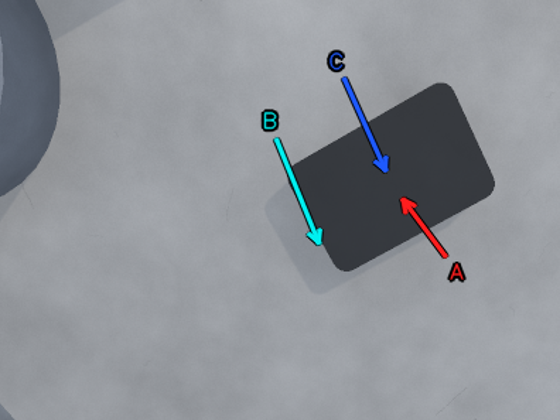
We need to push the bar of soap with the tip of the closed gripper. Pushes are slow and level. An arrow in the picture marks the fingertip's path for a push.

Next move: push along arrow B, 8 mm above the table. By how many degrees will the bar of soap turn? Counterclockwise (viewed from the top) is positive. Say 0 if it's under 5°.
36
